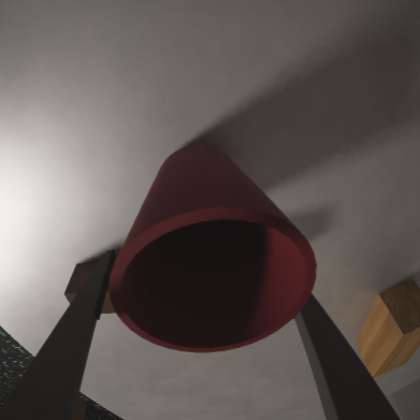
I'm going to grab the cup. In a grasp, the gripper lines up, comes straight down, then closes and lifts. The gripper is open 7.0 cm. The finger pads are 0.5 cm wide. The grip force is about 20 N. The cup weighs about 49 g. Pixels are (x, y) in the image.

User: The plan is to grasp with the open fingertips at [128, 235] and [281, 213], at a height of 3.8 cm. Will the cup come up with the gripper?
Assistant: Yes.
